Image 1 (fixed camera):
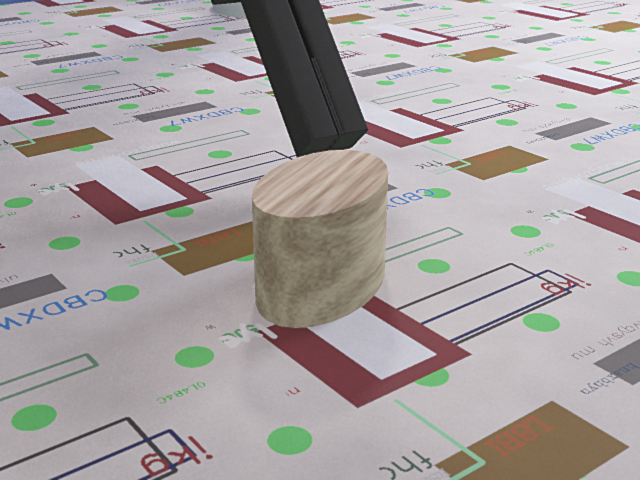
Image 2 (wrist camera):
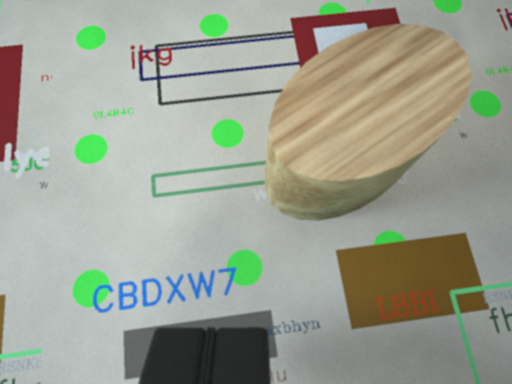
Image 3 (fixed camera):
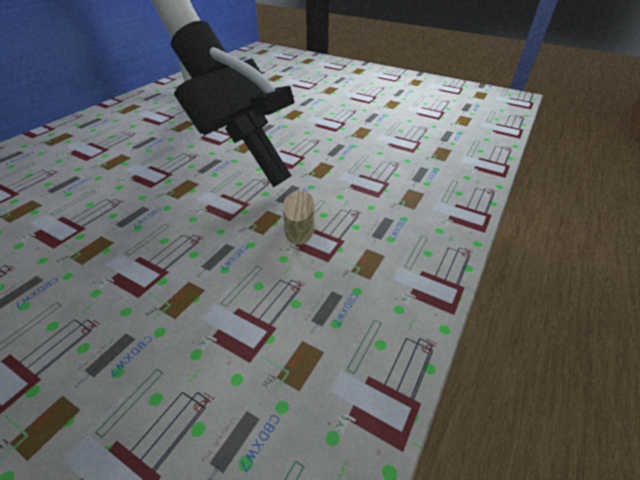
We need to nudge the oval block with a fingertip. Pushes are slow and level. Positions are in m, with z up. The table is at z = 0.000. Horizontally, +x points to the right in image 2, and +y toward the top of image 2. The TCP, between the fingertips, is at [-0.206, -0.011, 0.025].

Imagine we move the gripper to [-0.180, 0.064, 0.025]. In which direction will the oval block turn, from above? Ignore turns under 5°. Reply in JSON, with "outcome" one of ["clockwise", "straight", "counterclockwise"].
{"outcome": "clockwise"}

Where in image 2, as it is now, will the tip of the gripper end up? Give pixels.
[297, 112]

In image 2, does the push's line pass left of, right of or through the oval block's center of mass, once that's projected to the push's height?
Left of it

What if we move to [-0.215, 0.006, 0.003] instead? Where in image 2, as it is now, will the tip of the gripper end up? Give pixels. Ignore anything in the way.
[193, 299]

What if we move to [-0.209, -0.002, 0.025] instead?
[199, 321]

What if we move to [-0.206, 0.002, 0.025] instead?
[212, 308]

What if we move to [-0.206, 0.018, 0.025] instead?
[216, 250]

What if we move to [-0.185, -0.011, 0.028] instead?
[291, 357]
